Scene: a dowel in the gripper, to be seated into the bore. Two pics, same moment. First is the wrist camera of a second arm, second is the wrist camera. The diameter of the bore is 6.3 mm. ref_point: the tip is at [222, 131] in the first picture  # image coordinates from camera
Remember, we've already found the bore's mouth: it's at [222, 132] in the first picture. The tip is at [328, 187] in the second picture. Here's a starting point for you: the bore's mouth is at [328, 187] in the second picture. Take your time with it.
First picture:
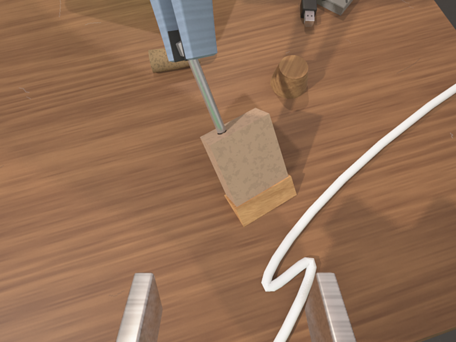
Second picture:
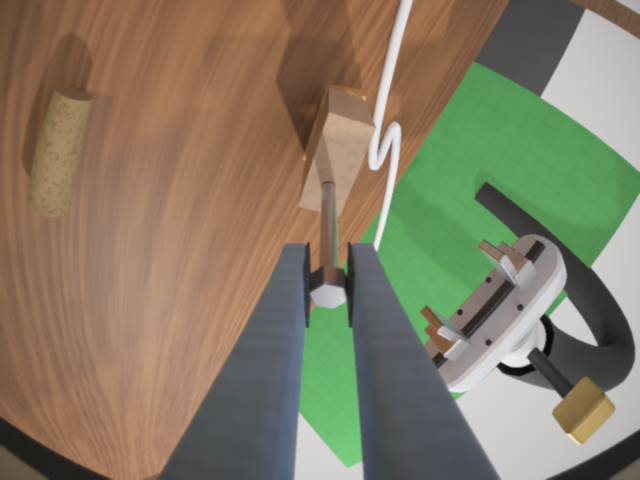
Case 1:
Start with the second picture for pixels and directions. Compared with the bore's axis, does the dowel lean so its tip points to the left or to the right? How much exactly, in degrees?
0°
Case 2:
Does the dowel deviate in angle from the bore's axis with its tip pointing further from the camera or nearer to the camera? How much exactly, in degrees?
0°
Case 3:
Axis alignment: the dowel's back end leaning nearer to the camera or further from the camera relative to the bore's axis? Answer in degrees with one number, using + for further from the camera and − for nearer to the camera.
0
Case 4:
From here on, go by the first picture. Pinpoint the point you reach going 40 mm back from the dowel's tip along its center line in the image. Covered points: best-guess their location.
[197, 70]
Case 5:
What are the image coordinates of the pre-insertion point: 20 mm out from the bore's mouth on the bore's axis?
[210, 103]
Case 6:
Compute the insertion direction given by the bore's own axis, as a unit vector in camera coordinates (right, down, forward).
[0.34, 0.79, 0.50]
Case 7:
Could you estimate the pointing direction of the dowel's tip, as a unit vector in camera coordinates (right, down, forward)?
[0.34, 0.80, 0.50]
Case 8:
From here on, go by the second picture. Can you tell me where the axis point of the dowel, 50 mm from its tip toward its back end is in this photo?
[328, 277]
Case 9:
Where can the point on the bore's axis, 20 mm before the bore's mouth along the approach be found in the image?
[328, 215]
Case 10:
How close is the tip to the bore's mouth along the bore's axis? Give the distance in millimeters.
0.2 mm
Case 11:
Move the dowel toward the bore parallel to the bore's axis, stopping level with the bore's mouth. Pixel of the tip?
[328, 187]
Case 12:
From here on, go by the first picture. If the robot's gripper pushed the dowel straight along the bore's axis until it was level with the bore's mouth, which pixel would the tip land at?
[222, 132]
